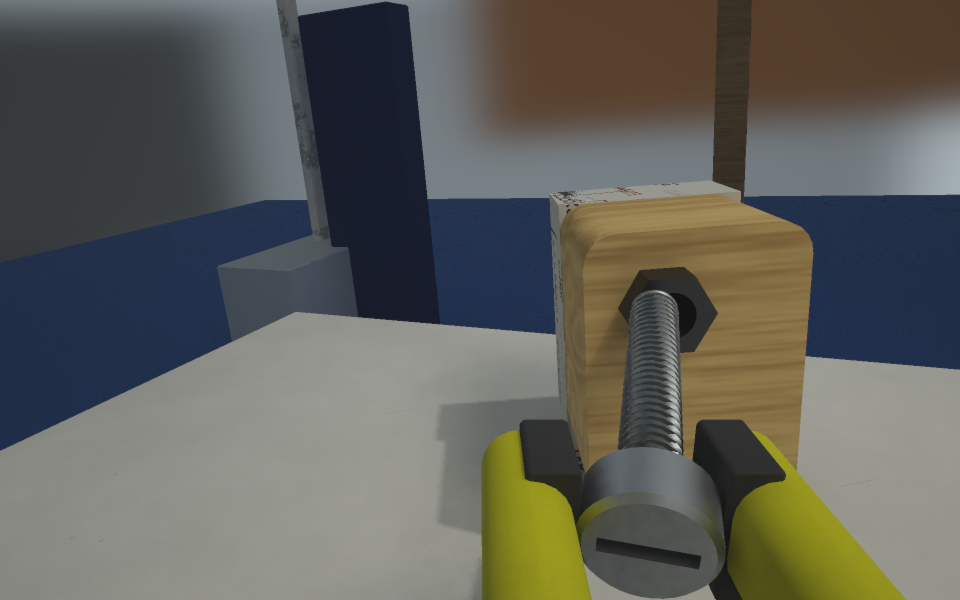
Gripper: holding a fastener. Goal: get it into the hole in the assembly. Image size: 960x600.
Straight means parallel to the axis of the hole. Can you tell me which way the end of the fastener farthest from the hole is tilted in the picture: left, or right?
Left
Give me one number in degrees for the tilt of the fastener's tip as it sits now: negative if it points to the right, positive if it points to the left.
-14°
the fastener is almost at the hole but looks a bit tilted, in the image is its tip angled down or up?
its tip is angled up.
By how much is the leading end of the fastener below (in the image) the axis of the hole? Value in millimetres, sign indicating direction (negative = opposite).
-3.7
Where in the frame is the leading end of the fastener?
[654, 309]
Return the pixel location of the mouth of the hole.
[671, 316]
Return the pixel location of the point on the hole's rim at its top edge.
[674, 292]
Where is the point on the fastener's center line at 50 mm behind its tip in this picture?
[649, 472]
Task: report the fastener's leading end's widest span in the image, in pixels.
46 px
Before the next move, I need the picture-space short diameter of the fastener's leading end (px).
39 px
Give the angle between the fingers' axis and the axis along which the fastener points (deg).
18°
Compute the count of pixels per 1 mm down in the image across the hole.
4.3
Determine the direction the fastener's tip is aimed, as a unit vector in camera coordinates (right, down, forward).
[0.24, -0.47, 0.85]
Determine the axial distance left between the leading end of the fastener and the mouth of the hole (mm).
6.0 mm
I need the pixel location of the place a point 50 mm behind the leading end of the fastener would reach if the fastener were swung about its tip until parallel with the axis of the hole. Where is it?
[746, 420]
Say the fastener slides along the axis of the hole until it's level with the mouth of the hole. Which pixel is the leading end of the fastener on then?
[647, 300]
